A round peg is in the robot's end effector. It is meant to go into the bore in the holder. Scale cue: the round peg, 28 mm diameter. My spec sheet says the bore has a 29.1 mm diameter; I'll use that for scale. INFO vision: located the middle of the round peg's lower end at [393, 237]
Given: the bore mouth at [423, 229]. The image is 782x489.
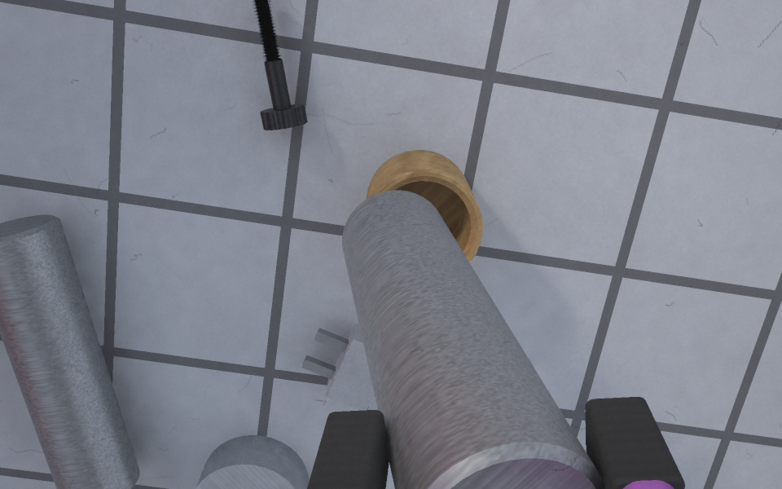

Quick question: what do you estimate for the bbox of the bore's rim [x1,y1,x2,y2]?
[375, 182, 471, 274]
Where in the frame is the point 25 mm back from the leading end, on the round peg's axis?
[409, 278]
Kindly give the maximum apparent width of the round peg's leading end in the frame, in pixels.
93
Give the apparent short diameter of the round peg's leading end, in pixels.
85
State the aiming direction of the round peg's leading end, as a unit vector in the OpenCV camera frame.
[-0.15, -0.39, 0.91]
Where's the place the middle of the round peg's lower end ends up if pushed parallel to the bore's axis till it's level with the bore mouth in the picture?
[392, 216]
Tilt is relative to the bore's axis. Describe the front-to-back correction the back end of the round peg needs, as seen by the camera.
Leaning toward the camera
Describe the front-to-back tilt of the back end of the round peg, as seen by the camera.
Leaning away from the camera
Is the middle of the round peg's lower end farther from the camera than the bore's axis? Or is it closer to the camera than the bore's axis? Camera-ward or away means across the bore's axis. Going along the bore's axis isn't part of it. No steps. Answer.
closer
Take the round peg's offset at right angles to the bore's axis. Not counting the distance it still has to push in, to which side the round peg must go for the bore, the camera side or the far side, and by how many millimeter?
To the far side, 5.1 mm.
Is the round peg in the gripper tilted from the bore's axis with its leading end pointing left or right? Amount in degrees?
8° left
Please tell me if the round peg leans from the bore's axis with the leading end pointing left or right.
left
